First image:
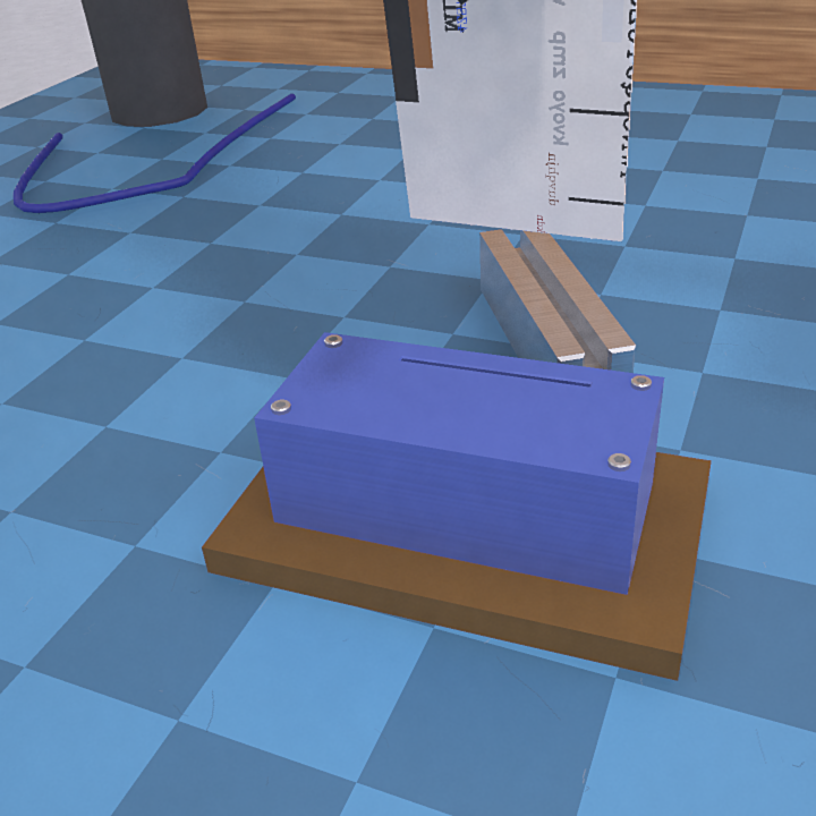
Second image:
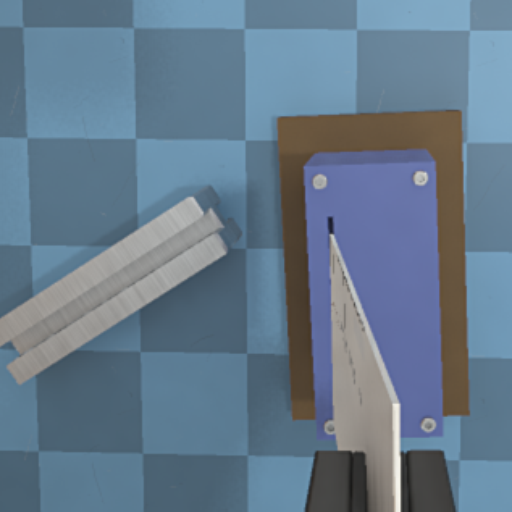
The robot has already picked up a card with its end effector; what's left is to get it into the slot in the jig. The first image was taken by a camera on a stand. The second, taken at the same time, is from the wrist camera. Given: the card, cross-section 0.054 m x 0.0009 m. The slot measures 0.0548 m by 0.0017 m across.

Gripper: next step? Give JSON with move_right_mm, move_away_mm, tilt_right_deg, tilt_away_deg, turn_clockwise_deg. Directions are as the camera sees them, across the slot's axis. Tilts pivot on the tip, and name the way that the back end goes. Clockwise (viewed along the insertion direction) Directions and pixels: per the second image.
{"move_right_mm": -2.1, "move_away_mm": 7.3, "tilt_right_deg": -10, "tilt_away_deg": 3, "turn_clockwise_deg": -1}
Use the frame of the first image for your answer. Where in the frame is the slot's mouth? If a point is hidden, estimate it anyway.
(492,370)
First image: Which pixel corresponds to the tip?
(512,228)
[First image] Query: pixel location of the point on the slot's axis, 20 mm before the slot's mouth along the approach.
(491,308)
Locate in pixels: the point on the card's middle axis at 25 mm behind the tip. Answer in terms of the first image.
(509,137)
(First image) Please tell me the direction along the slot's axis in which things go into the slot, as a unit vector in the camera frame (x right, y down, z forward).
[0.06, 0.82, 0.57]
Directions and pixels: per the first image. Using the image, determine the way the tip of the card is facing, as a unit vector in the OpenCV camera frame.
[0.11, 0.71, 0.70]
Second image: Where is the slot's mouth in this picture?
(333,292)
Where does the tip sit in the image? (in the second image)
(333,329)
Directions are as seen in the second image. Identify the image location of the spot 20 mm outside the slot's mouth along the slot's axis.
(328,315)
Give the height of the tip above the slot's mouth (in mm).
45.3 mm
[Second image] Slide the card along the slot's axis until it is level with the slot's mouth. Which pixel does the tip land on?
(342,273)
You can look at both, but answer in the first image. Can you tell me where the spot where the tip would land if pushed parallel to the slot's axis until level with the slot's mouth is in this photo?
(512,381)
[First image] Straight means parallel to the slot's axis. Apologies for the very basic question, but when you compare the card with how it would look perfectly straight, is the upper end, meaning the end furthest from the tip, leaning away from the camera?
No
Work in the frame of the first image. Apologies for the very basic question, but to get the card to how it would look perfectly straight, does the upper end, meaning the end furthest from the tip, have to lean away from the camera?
Yes
